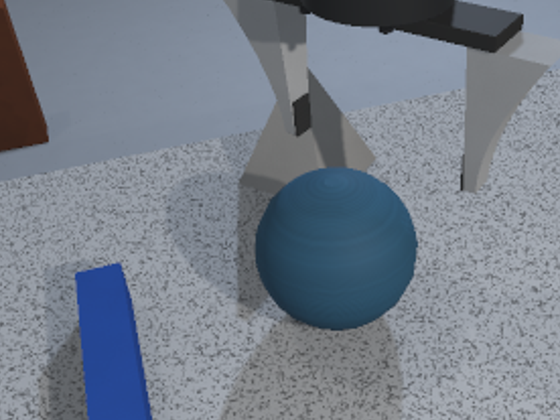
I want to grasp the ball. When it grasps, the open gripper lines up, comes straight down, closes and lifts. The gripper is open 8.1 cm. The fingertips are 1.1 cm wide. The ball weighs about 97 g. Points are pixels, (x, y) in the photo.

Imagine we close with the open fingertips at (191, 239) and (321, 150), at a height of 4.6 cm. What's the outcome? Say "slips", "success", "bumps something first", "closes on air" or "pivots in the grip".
closes on air
